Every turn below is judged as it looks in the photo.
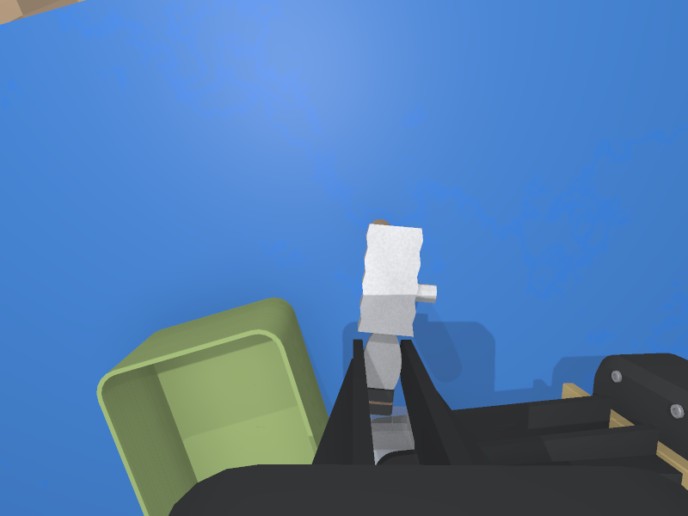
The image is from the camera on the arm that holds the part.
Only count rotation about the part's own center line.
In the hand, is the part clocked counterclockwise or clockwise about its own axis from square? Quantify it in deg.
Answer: 1 degree clockwise
